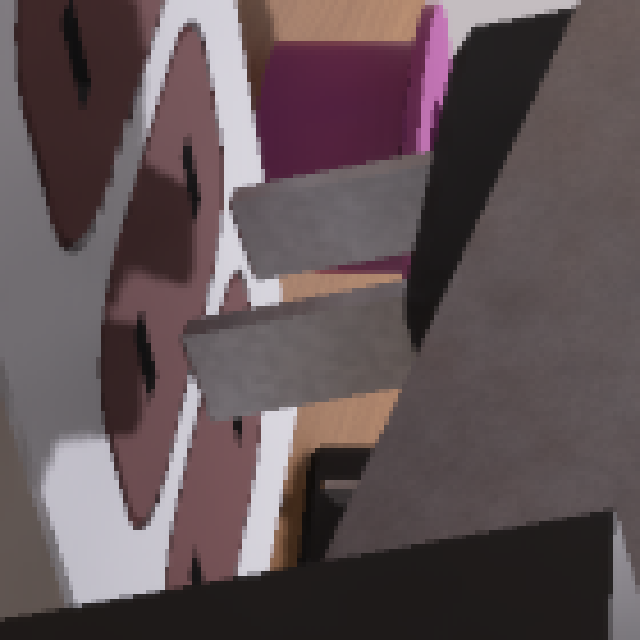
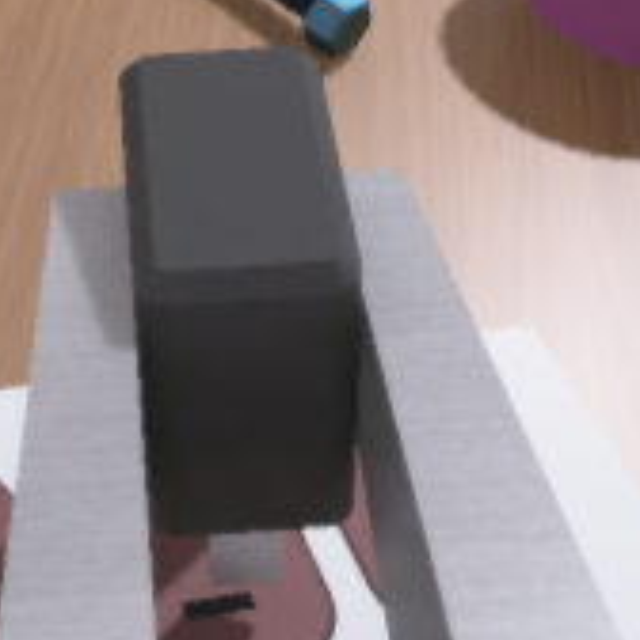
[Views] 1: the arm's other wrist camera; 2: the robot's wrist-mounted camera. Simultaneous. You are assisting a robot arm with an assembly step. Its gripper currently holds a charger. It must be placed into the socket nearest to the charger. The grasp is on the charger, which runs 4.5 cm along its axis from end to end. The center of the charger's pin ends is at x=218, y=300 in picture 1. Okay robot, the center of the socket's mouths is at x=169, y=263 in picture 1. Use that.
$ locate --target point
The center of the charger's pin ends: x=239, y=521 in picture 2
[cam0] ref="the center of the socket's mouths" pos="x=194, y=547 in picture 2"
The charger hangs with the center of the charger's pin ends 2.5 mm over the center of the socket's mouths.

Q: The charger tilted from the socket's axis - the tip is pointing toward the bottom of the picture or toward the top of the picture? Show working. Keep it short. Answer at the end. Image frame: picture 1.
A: Tip at x=218, y=300
10 mm back along its center line: x=374, y=271
If it were straight, that would be at x=380, y=301
The difference has a component of 29.8 px toward the top of the picture
At about 17.05 px/mm, that's 29.8 / 17.05 = 1.7 mm
Its back end leans asin(1.7 / 10) = 10° that way, so its tip points toward the bottom of the picture
=> down
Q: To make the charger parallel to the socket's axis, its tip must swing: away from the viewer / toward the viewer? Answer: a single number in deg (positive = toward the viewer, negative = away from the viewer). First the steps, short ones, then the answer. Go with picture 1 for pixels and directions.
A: If it were straight, the charger would be seen about 78° from end-on
It's seen about 70° from end-on
Its back end leans 78 - 70 = 8° toward the viewer, so its tip points away from the viewer
=> 8
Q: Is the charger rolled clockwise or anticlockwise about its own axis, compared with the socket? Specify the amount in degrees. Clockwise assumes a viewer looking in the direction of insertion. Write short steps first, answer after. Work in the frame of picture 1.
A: Across its tip, its midline runs from x=204, y=259 to x=233, y=341
Matched to the socket, that would run from x=201, y=270 to x=235, y=330
So it's rolled about 16° clockwise
=> clockwise, 16°
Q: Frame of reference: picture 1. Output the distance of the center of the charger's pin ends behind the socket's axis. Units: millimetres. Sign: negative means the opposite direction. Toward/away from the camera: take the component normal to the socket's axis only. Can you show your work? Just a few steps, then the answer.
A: Picture 1: tip at x=218, y=300, socket at x=169, y=263
Picture 2: tip at x=239, y=521, socket at x=194, y=547
Let g be the gap along the axis, d the offset away from picture 1's camera, and s the offset downward in picture 1
s ≈ 2.2 mm
In picture 1 it looks 3.2 mm out along the axis: 0.97 g + 0.23 d = 3.2
In picture 2 it looks 3.5 mm out along the axis: 0.65 g + 0.71 d - 0.26 s = 3.5
Solving: g = 2.5 mm, d = 3.5 mm
=> 3.5
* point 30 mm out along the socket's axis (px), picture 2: x=267, y=313
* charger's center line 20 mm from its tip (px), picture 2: x=236, y=369
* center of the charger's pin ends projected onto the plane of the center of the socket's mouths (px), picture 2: x=234, y=538
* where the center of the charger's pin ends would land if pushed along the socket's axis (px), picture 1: x=179, y=300
